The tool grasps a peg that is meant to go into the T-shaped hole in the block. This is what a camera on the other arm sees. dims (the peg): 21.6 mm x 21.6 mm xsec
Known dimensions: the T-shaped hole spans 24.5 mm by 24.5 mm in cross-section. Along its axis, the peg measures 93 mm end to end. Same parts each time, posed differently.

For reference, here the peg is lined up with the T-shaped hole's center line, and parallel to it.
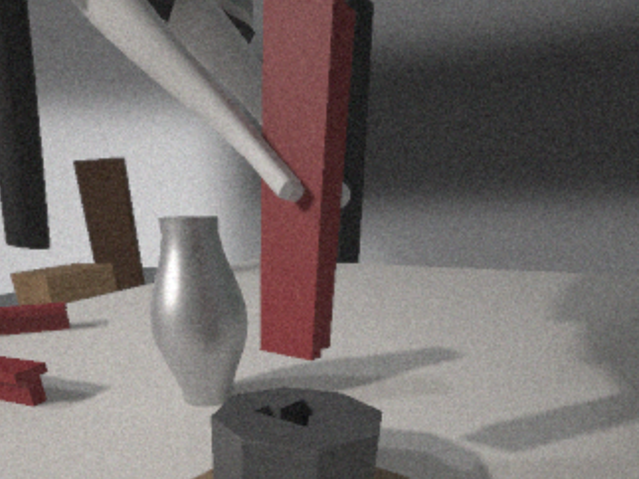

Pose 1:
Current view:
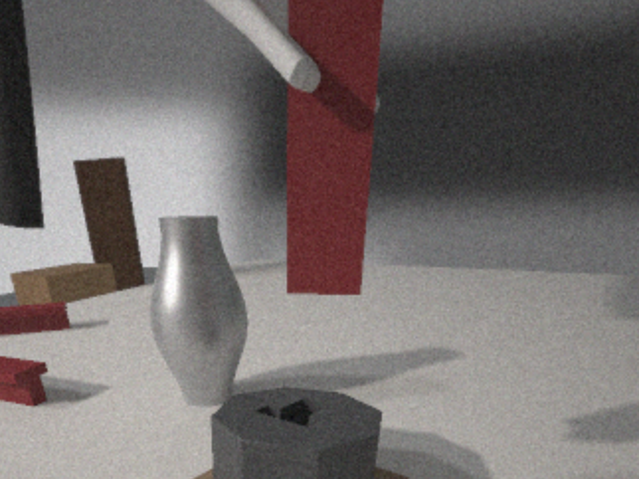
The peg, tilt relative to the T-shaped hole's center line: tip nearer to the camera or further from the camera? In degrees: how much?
further, 2.9°
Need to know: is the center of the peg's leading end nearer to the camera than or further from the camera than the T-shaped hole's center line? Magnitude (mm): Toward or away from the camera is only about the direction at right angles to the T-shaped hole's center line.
nearer, 10.6 mm
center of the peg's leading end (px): (325, 288)

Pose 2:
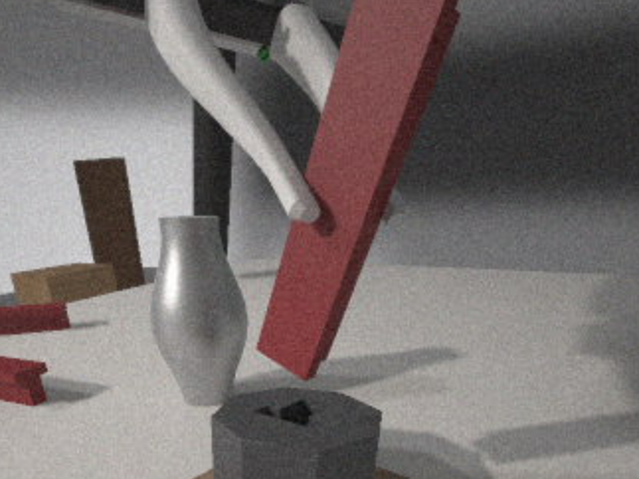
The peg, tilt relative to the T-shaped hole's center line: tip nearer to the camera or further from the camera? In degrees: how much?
further, 11.4°
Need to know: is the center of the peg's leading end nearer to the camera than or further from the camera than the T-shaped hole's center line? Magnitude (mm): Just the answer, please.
nearer, 6.0 mm
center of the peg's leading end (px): (298, 358)

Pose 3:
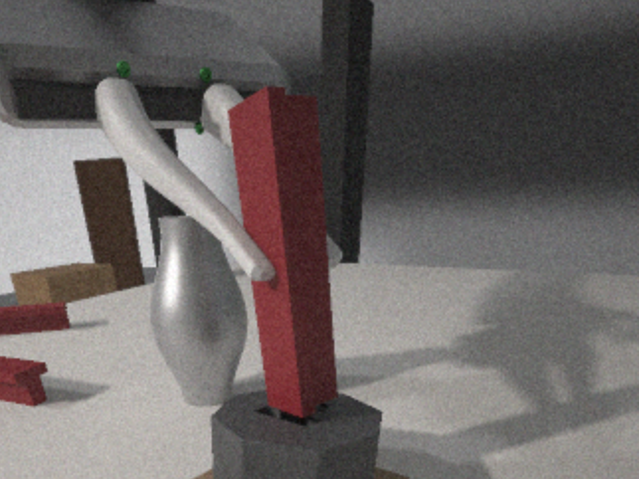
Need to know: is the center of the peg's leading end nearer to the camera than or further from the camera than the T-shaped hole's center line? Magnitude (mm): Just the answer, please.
further, 1.8 mm
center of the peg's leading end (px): (307, 402)

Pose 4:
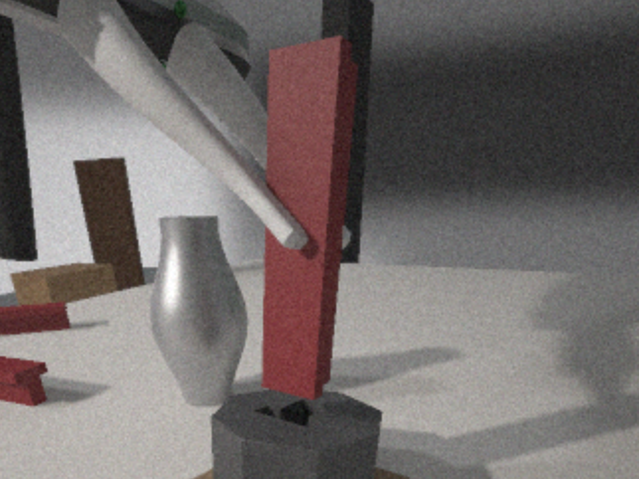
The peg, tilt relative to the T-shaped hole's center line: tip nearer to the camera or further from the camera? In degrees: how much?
further, 0.4°
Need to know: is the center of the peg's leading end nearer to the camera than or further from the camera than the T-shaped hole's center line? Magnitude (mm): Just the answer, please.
nearer, 2.4 mm
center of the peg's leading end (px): (303, 386)

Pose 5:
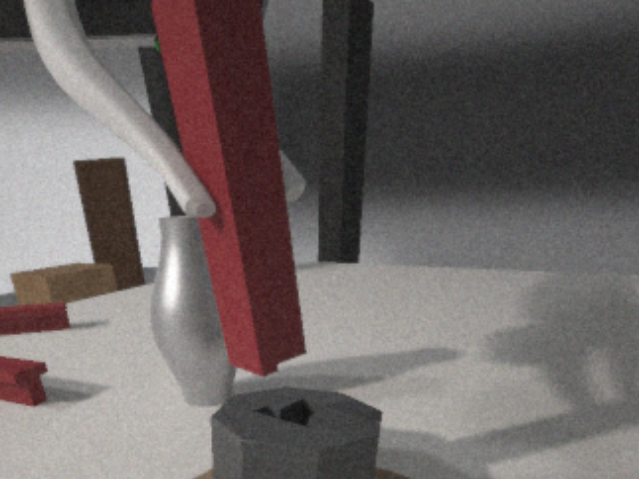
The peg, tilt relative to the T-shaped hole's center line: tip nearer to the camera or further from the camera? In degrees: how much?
further, 3.9°
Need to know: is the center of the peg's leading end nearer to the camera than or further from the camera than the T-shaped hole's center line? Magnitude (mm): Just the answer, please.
nearer, 10.2 mm
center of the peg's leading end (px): (272, 360)

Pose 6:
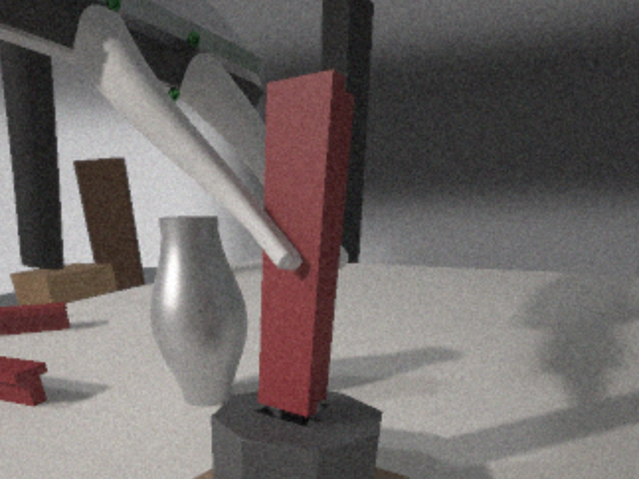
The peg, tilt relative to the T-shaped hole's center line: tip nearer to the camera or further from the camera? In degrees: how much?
nearer, 1.2°
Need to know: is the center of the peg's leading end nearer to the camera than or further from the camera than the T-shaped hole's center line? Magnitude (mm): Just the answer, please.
nearer, 2.4 mm
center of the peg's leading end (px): (299, 402)
